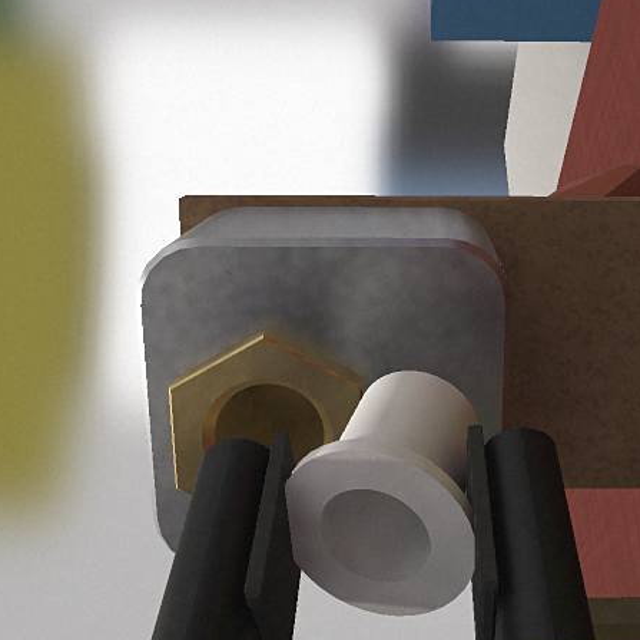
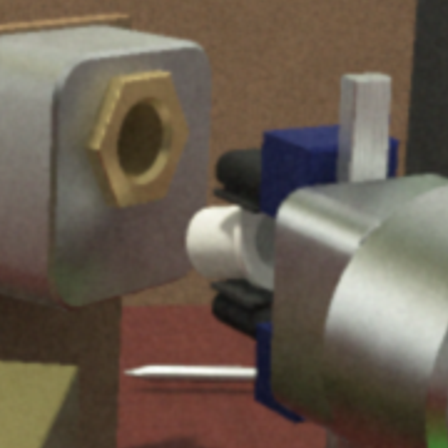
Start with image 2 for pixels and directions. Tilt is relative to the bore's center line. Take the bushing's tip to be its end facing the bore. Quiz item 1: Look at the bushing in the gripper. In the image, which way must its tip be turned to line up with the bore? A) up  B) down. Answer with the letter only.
A

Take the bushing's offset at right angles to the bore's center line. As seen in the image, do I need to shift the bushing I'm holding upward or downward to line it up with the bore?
upward

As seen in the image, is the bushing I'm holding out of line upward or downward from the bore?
downward

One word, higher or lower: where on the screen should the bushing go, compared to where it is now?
higher

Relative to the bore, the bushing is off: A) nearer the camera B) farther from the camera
B

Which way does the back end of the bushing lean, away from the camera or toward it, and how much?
Toward the camera, 12 degrees.
